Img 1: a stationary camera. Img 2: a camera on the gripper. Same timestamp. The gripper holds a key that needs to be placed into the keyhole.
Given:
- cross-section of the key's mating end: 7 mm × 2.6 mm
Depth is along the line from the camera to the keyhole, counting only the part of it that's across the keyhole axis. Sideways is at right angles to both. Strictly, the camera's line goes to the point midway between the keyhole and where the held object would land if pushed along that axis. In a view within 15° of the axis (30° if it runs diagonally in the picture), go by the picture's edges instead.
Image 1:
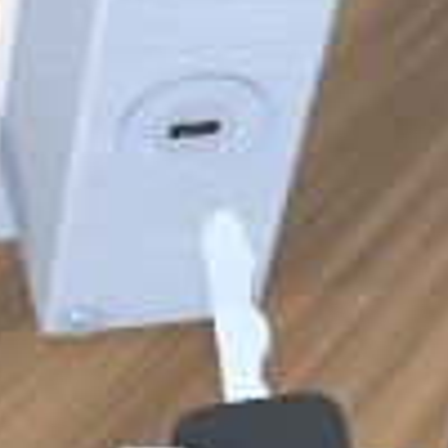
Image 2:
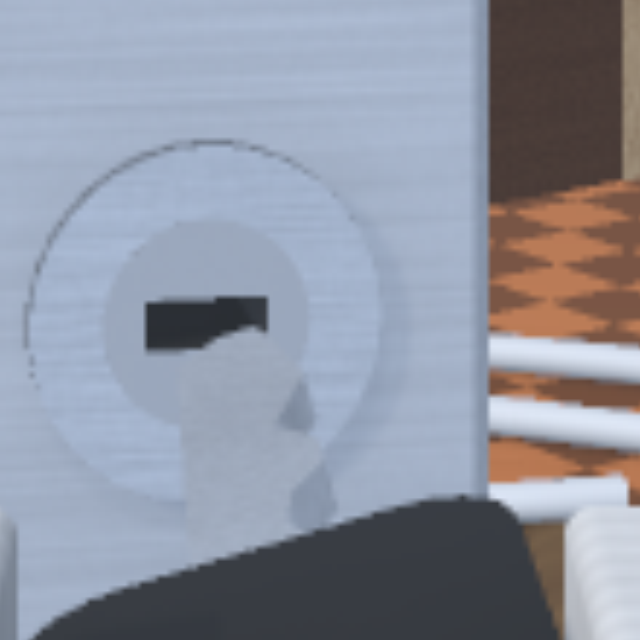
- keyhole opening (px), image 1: (194, 129)
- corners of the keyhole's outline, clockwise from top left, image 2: (146, 301), (266, 295), (266, 345), (146, 352)
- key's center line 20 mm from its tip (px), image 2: (260, 493)
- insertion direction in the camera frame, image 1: [-0.18, -0.68, 0.71]
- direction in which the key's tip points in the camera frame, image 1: [-0.05, -0.71, 0.70]
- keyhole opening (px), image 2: (206, 323)

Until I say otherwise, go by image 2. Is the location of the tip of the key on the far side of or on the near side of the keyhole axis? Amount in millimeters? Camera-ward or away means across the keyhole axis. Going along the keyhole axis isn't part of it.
near side, 3.7 mm

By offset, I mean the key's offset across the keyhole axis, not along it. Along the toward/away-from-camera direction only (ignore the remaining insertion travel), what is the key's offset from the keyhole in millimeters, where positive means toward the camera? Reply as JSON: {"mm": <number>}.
{"mm": 3.7}
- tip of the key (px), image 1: (224, 215)
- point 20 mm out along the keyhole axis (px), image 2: (263, 427)
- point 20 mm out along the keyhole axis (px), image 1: (229, 238)
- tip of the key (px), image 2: (243, 354)

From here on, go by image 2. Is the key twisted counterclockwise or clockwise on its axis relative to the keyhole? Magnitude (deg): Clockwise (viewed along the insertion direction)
counterclockwise, 16°

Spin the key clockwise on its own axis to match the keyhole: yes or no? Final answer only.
yes
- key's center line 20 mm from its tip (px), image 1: (243, 336)
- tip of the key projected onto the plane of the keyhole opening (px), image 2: (191, 263)
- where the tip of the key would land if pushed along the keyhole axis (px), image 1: (191, 113)

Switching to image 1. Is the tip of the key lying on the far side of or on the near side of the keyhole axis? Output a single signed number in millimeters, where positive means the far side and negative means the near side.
-3.9

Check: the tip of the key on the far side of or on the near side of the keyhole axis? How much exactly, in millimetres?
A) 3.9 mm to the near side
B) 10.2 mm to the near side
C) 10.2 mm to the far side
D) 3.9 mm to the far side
A
